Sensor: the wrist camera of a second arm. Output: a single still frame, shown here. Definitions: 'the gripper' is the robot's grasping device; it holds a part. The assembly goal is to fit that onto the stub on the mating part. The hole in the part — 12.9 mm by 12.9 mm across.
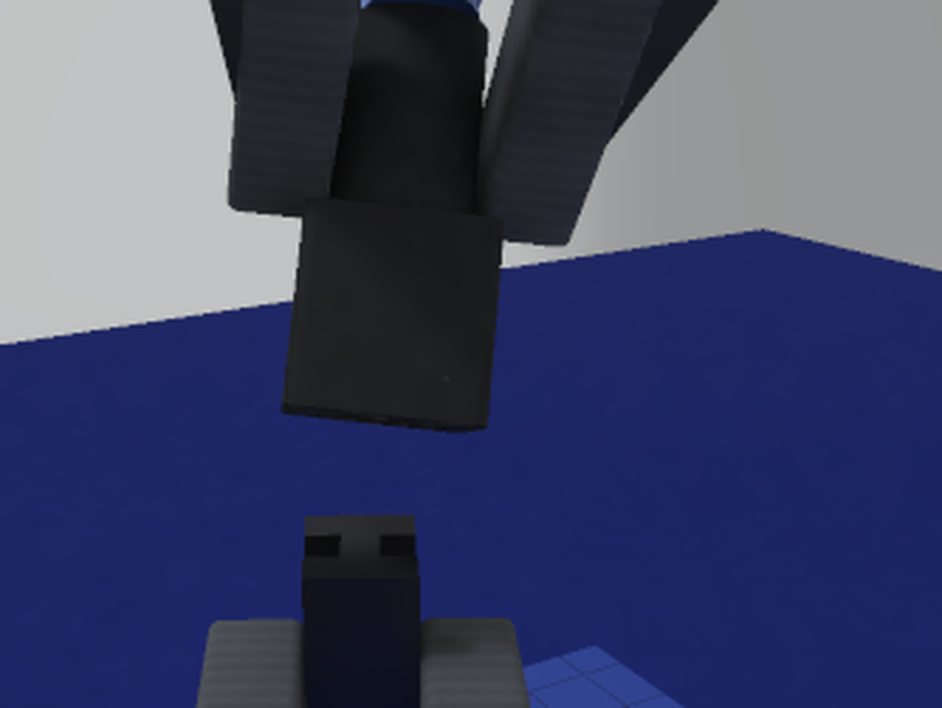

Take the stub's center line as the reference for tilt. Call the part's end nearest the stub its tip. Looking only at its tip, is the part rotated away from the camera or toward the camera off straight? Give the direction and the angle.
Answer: Toward the camera, 30°

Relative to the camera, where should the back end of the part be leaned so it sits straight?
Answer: Toward the camera

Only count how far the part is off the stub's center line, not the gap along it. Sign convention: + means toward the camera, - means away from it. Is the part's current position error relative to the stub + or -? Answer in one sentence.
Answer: The error is -.

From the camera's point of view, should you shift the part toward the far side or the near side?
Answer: The near side

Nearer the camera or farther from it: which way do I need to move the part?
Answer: Nearer the camera.

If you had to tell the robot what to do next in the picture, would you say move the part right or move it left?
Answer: I'd say move it left.

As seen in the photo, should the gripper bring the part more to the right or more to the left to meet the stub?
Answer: It should bring it more to the left.

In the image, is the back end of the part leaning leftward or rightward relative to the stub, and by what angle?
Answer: Rightward, 7°

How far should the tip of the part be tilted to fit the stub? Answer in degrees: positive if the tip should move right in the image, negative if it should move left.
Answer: +7°
